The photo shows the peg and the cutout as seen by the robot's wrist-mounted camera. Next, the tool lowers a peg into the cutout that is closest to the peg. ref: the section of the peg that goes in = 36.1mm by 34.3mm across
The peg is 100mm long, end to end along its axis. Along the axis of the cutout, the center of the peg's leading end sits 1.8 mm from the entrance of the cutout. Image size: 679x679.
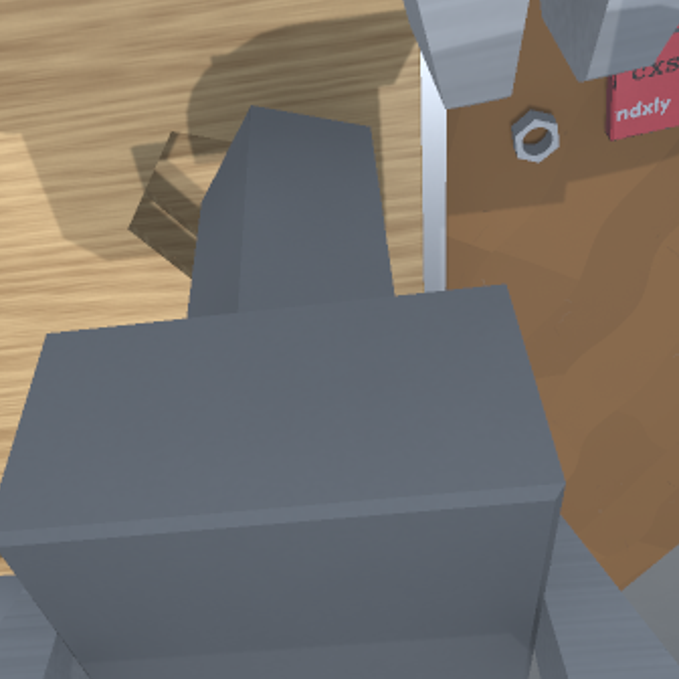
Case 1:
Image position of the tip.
[296, 190]
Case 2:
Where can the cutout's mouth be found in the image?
[224, 217]
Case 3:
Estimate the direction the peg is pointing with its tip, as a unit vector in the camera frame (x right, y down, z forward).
[-0.01, -0.75, 0.67]
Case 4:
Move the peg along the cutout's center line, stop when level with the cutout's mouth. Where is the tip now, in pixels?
[296, 185]
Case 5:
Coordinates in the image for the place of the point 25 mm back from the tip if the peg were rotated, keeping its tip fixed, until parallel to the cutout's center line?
[297, 265]
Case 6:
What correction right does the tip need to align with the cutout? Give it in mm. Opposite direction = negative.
-14
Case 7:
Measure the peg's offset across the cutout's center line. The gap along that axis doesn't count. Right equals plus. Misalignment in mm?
14 mm
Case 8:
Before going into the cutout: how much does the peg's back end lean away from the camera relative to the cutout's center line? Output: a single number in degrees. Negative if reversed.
0
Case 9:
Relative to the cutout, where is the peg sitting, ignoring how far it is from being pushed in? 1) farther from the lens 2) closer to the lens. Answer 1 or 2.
2
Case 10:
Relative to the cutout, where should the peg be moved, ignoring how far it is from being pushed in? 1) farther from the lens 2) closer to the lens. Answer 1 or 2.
1
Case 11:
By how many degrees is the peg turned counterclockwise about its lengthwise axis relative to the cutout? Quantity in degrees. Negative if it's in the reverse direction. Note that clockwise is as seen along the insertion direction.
0
